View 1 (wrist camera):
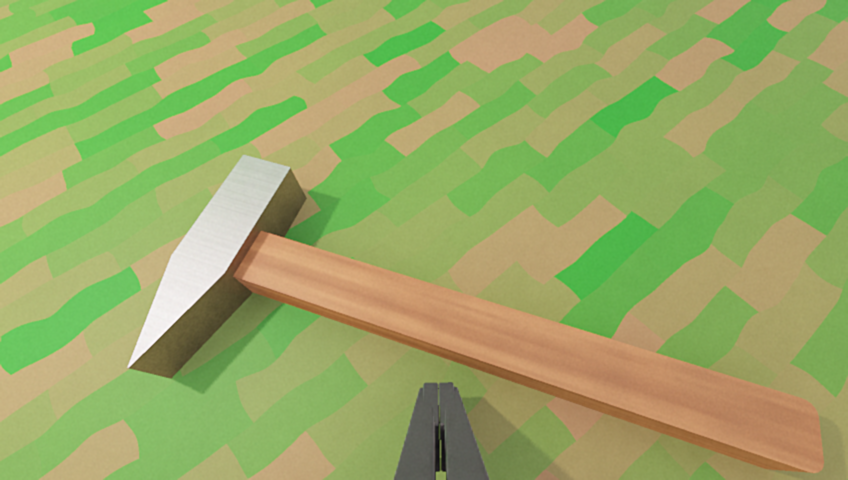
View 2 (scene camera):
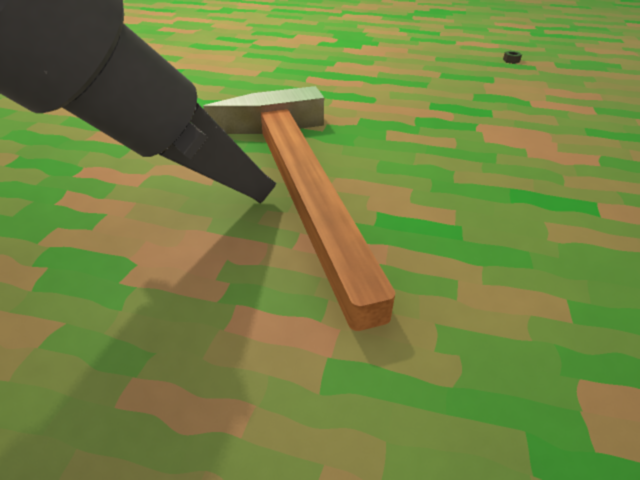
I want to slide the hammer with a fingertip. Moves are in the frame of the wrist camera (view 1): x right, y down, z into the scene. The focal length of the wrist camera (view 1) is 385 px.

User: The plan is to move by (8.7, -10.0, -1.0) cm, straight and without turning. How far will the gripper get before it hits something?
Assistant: About 1.6 cm
